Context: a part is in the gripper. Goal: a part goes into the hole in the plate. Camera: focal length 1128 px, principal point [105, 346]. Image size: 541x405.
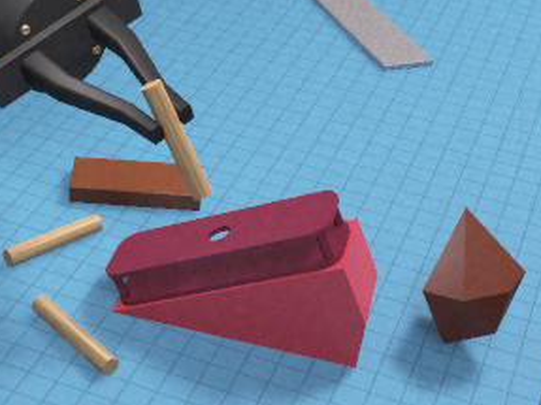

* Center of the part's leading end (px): [202, 194]
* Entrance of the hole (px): [218, 233]
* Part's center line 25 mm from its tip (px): [182, 151]
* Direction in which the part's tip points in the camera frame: [0.44, 0.80, 0.40]
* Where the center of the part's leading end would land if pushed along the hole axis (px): [219, 231]

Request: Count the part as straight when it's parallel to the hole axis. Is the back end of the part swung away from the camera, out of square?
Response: Yes

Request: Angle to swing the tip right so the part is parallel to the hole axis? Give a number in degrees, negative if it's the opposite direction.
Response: -1
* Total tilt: 5°
